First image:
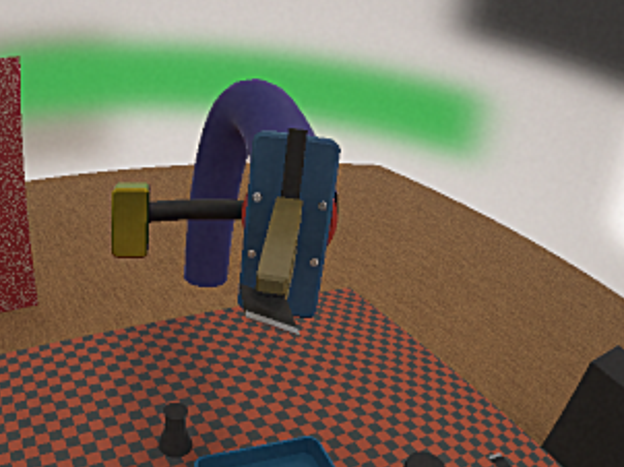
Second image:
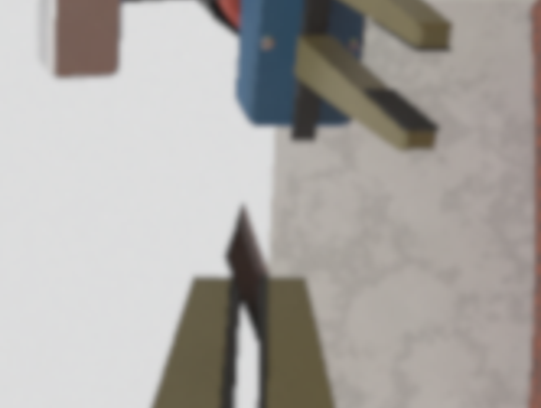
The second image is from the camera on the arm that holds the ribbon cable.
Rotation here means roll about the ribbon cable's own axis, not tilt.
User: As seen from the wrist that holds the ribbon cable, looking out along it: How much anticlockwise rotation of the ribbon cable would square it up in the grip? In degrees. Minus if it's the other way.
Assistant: -18
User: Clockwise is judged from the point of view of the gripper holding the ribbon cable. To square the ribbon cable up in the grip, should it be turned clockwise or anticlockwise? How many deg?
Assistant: Clockwise, 18°
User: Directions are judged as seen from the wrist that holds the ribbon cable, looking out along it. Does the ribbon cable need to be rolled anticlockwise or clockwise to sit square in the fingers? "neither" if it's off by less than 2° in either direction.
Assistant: Clockwise
